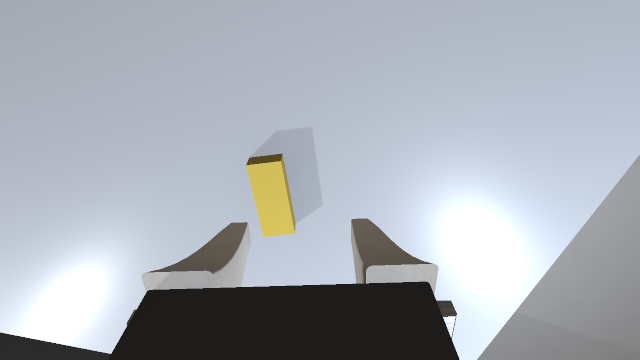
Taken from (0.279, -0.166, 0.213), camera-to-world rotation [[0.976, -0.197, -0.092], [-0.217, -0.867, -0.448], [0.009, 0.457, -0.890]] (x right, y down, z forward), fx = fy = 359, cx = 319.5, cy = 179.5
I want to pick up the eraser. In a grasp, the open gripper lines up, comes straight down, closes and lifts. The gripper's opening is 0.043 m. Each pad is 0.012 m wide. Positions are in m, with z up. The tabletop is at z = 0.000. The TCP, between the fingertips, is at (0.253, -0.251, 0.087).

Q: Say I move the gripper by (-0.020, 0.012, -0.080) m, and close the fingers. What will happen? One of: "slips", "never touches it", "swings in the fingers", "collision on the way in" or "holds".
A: never touches it

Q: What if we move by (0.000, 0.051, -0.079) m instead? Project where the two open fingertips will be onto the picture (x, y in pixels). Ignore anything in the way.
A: (245, 75) and (322, 73)

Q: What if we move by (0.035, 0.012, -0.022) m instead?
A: (323, 169) and (417, 166)

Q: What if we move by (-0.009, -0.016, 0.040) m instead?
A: (219, 343) and (343, 339)
